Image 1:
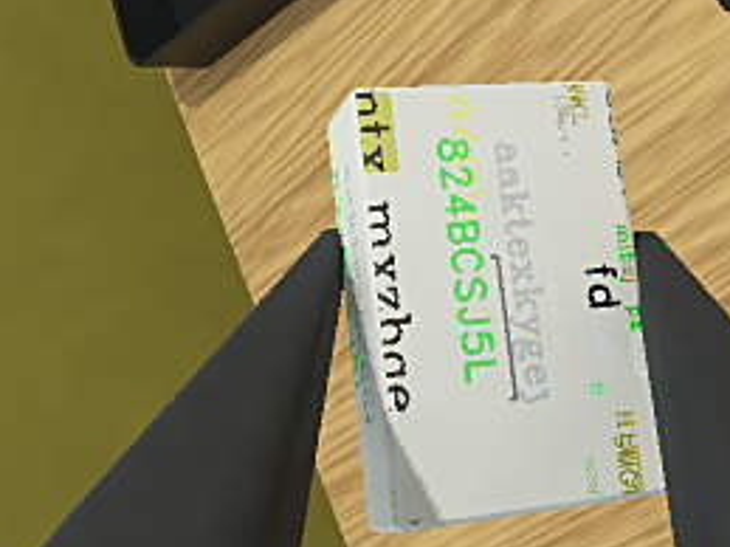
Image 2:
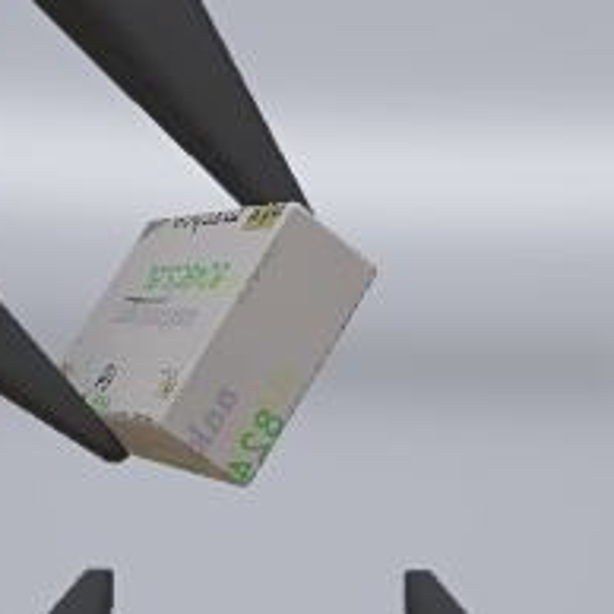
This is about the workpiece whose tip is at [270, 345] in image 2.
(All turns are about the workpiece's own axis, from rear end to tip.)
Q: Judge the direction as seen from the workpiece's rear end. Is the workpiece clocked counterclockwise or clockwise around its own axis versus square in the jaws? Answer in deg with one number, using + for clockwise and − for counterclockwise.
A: 18
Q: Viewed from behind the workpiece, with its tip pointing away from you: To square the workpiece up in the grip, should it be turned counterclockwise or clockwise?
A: counterclockwise
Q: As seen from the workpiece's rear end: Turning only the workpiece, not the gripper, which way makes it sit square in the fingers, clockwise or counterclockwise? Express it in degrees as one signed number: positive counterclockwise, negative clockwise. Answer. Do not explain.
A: 18
